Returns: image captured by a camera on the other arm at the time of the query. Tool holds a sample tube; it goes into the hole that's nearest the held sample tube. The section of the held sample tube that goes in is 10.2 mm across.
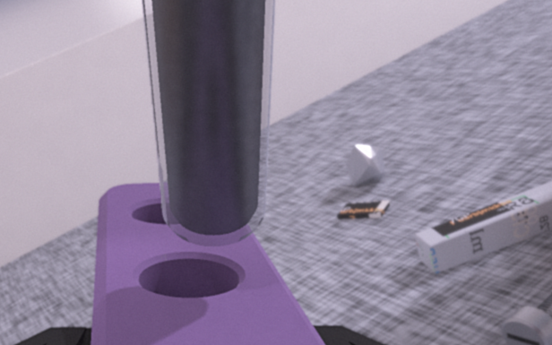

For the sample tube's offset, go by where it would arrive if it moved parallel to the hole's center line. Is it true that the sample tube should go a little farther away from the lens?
Yes
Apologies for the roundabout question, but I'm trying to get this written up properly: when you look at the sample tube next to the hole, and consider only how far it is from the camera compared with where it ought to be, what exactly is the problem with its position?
It's too close to the camera
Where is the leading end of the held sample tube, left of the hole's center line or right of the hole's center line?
right
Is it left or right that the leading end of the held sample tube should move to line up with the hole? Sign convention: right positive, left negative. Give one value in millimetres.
-2.5
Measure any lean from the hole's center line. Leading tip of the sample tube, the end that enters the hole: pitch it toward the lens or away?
Toward the lens
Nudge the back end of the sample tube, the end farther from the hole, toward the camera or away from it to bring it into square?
Away from it
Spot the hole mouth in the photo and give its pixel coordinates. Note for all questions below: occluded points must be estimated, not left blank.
[189, 272]
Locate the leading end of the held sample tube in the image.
[214, 216]
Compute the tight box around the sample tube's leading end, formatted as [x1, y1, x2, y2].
[168, 189, 259, 246]
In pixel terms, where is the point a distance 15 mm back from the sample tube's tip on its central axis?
[210, 75]
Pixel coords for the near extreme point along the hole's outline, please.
[187, 295]
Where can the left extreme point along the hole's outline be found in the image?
[138, 272]
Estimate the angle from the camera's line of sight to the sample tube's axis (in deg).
51
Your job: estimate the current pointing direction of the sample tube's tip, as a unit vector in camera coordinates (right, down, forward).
[0.04, 0.74, 0.67]
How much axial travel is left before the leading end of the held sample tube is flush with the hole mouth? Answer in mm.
7.8 mm
